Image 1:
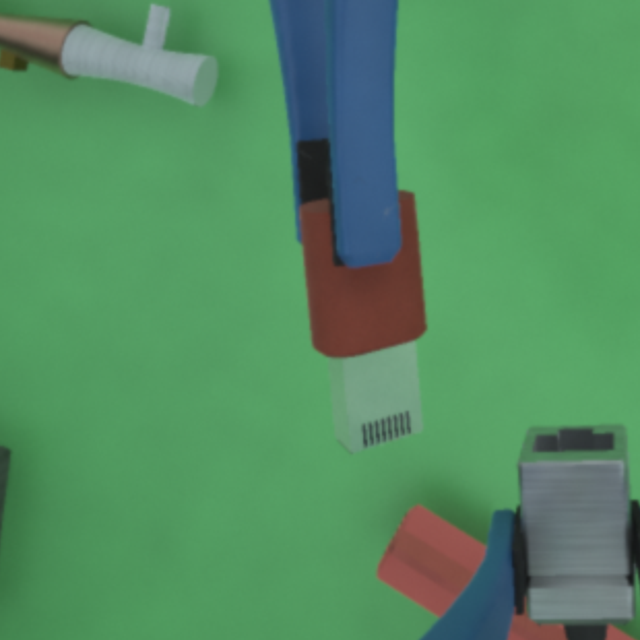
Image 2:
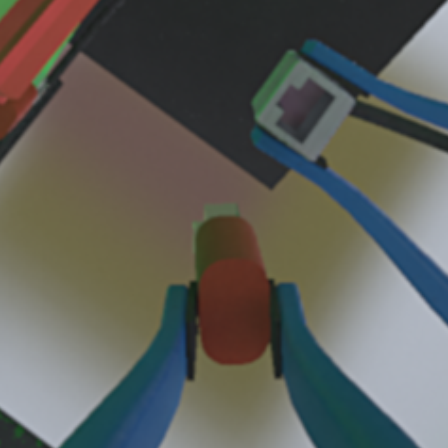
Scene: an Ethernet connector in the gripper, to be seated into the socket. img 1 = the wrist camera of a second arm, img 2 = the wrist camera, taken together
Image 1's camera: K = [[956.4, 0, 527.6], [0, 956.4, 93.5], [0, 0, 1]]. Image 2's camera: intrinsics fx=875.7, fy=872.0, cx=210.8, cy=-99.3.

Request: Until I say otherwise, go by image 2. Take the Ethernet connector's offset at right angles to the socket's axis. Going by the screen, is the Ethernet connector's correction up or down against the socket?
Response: The correction is up on the screen.

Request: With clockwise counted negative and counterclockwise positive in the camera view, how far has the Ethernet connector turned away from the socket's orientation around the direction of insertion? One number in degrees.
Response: +37°

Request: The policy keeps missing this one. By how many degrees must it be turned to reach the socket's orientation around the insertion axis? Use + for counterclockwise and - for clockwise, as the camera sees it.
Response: -37°

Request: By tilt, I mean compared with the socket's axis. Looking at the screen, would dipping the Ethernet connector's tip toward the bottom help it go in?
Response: Yes

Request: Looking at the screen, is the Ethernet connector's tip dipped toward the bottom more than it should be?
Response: No

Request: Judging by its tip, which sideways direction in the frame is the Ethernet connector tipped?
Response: Left

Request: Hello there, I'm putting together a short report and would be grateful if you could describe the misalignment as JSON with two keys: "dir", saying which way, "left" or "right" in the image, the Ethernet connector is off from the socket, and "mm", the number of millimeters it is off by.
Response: {"dir": "left", "mm": 17.3}

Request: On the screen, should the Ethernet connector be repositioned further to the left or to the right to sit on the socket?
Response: It should be repositioned further to the right.

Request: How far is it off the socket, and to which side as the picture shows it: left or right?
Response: 17.3 mm to the left
